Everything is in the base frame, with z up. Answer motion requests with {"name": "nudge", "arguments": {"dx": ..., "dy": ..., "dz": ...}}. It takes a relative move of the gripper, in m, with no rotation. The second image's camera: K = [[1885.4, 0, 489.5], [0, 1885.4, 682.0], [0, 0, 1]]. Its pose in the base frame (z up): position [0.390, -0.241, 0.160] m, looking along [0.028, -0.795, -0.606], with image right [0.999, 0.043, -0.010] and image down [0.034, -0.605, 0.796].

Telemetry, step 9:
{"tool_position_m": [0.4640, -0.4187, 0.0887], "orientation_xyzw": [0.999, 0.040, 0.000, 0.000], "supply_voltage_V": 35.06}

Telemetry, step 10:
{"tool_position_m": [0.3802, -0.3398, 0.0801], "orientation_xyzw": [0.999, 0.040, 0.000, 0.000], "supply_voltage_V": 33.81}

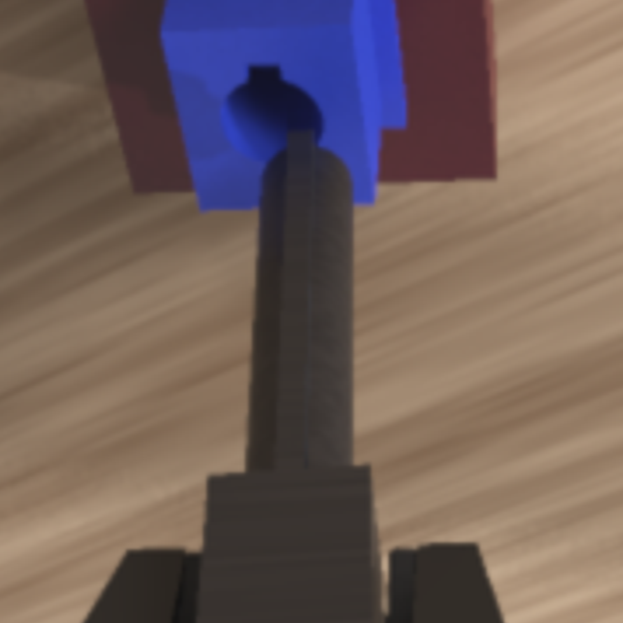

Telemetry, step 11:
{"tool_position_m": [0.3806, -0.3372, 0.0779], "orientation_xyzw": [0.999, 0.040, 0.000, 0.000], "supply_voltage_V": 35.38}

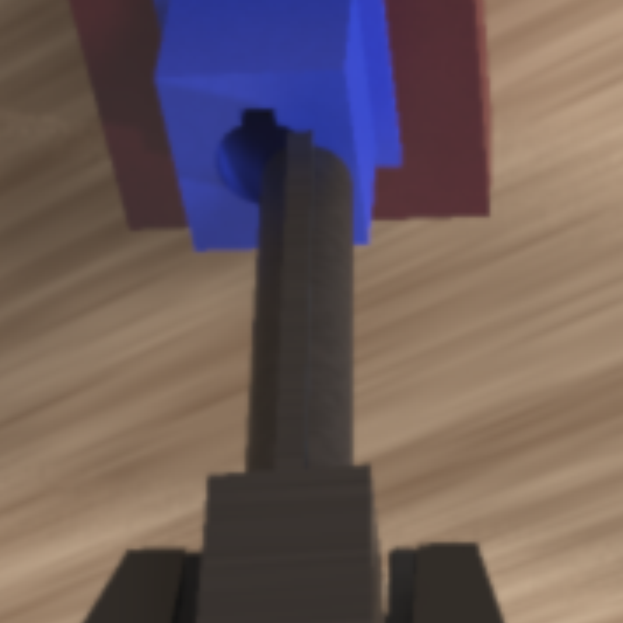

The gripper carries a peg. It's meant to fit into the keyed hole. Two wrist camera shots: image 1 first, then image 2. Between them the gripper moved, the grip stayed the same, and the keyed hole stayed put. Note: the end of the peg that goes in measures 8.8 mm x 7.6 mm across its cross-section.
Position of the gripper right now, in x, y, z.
[0.3806, -0.3372, 0.0779]
